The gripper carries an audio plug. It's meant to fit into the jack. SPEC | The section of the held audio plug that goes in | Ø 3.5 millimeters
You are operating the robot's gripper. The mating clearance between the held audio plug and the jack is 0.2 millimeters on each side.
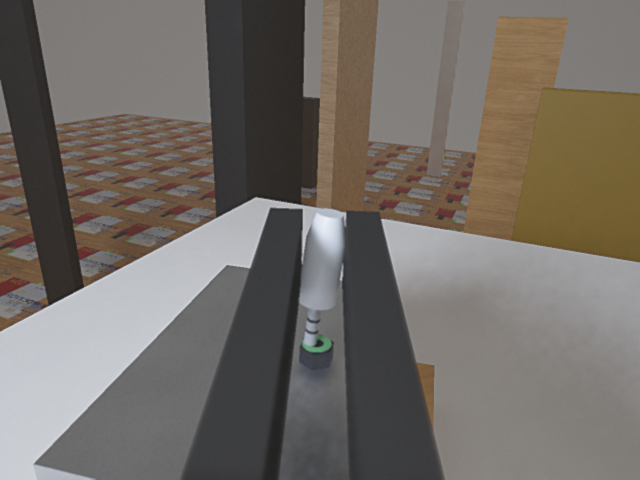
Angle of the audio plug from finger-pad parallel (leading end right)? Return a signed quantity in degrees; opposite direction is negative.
-6

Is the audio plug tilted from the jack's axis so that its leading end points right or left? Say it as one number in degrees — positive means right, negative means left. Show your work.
Leading end at (309,343)
30 mm back along its center line: (325,244)
If it were straight, that would be at (312,243)
The difference has a component of 12.5 px right
At about 3.98 px/mm, that's 12.5 / 3.98 = 3.1 mm
Its rear end leans asin(3.1 / 30) = 6° that way, so its leading end points left
So: -6

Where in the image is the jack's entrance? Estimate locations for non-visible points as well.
(316,343)

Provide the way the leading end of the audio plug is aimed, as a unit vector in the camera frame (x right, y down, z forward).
[-0.14, 0.91, 0.39]

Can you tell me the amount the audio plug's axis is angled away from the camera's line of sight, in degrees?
55°

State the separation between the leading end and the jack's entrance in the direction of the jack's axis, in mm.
0.3 mm

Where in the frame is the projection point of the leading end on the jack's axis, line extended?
(316,342)

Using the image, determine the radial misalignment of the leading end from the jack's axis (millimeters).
2.0 mm
